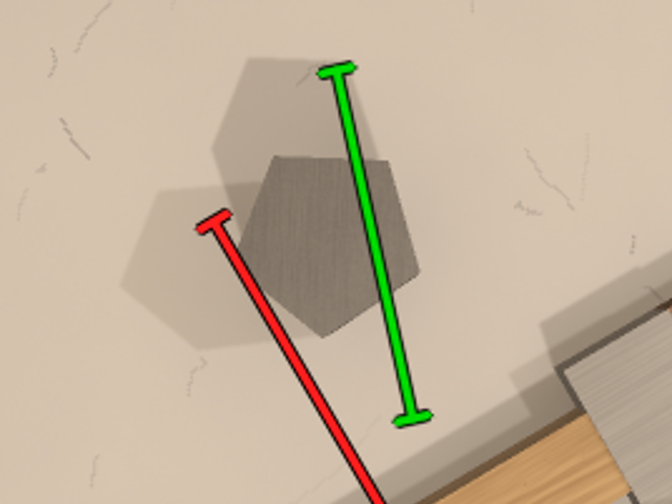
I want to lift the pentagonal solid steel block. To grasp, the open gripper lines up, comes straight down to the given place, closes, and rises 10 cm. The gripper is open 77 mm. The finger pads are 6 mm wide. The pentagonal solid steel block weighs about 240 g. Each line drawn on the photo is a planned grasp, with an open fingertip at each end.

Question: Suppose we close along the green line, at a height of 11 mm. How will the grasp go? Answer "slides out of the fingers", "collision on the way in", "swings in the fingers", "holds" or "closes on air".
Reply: holds
